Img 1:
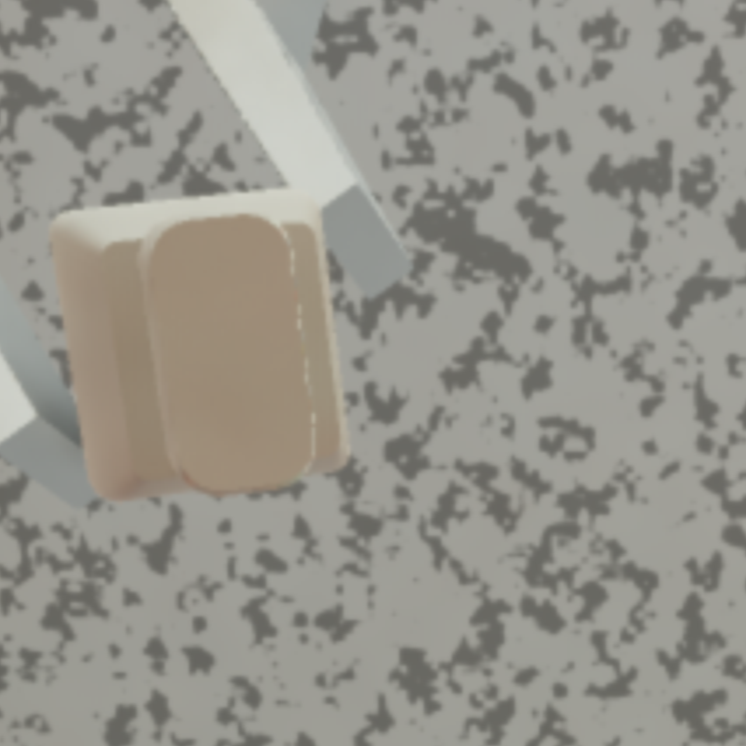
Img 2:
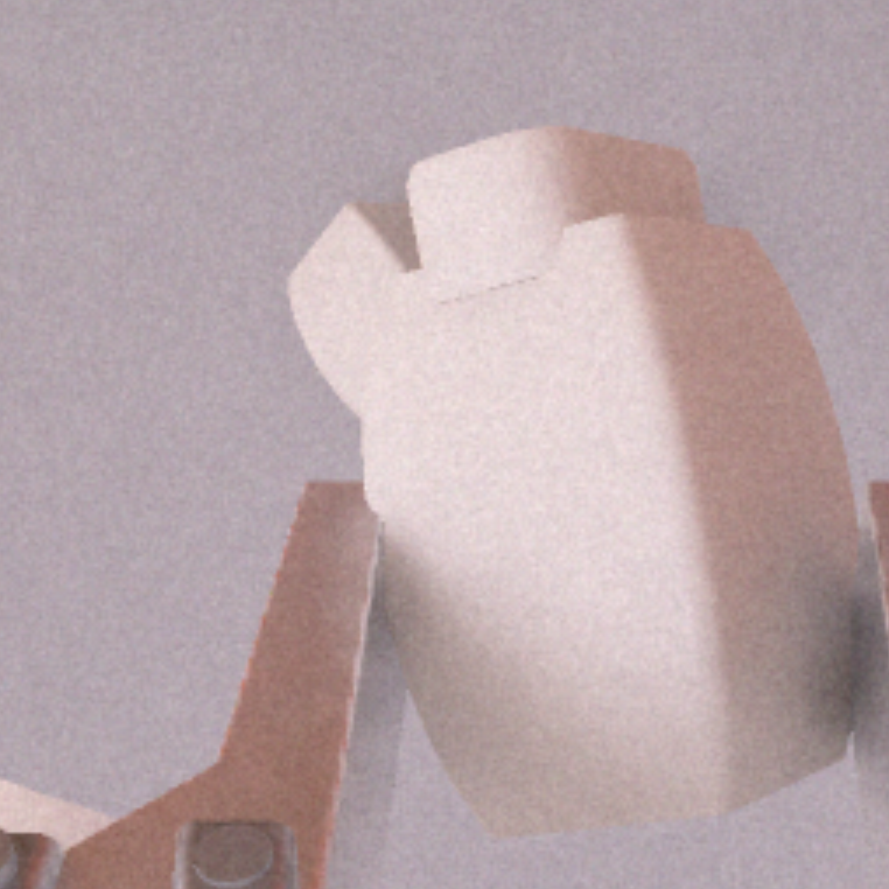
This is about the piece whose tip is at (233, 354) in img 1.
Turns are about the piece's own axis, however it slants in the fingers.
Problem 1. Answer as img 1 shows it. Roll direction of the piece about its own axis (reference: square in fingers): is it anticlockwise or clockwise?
clockwise
